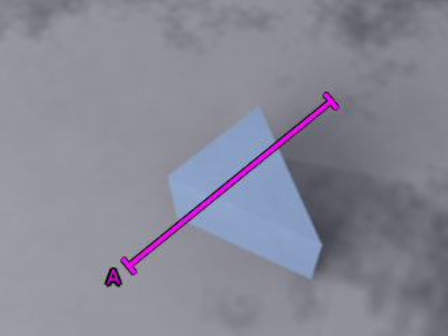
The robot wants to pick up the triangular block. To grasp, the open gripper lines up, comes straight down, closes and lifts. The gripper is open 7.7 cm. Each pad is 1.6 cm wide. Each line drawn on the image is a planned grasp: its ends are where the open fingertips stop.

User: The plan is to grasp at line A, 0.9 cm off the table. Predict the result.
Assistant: It's held firmly, and lifts cleanly.
